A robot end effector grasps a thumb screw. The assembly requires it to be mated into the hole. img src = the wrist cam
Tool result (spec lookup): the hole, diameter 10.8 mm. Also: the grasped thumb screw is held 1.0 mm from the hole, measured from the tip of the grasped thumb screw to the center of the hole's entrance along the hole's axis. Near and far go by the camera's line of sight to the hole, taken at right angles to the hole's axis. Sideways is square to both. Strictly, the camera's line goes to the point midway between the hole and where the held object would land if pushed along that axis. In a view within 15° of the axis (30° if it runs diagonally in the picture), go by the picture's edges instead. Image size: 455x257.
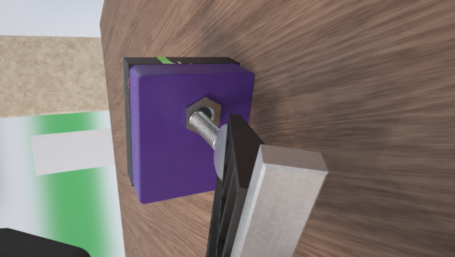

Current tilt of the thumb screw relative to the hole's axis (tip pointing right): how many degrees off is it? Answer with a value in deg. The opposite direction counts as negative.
0
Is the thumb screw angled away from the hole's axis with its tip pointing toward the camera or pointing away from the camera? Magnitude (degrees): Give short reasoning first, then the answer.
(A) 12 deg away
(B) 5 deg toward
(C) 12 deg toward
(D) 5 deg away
Tip at (197, 118)
20 mm back along its center line: (215, 137)
If it were straight, that would be at (211, 133)
The difference has a component of 6.6 px away from the camera
At about 1.59 px/mm, that's 6.6 / 1.59 = 4.2 mm
Its tail end leans asin(4.2 / 20) = 12° that way, so its tip points toward the camera
Answer: C
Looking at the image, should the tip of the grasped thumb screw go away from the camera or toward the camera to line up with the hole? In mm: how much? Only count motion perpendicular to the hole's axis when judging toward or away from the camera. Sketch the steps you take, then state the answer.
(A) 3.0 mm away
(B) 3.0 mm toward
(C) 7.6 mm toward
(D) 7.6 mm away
Tip at (197, 118), hole at (203, 116)
Gap along the axis ≈ 1.0 mm
Pushed straight in, it lands at (196, 117)
Its miss has a component of 4.5 px toward the camera
Scale that way ≈ 1.52 px/mm
Offset = 4.5 / 1.52 = 3.0 mm
Answer: A
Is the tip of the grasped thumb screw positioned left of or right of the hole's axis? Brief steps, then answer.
Tip at (197, 118), hole at (203, 116)
Gap along the axis ≈ 1.0 mm
Pushed straight in, it lands at (196, 117)
Its miss has a component of 5.8 px left
Scale that way ≈ 1.77 px/mm
Offset = 5.8 / 1.77 = 3.3 mm
Answer: left
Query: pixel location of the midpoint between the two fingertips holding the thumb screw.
(227, 150)
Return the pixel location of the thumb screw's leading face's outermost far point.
(201, 122)
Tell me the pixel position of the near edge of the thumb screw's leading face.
(192, 113)
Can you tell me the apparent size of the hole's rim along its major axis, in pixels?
19 px
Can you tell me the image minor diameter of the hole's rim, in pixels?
16 px
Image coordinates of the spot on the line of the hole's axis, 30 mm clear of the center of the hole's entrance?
(226, 139)
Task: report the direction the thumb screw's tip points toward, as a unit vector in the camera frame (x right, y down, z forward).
[-0.54, -0.51, 0.67]
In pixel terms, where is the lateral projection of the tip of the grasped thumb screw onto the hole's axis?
(204, 117)
